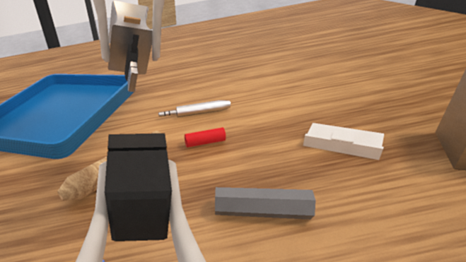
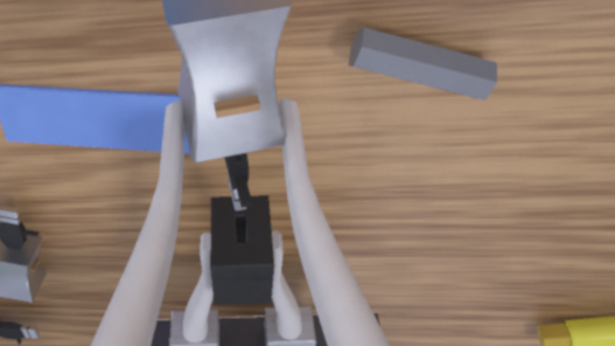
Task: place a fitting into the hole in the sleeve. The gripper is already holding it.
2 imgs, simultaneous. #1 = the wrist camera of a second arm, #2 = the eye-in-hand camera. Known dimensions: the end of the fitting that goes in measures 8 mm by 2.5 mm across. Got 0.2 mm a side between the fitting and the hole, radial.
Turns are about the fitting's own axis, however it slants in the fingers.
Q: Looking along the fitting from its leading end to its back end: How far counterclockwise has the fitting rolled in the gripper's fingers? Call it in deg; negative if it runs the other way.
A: -10

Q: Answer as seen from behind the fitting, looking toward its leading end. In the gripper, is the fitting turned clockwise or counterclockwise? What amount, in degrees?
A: 10 degrees counterclockwise

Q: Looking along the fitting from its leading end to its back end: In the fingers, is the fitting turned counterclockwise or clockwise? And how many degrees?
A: 10 degrees clockwise

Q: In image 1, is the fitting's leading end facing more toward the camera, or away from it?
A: toward

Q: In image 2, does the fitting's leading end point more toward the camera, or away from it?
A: away
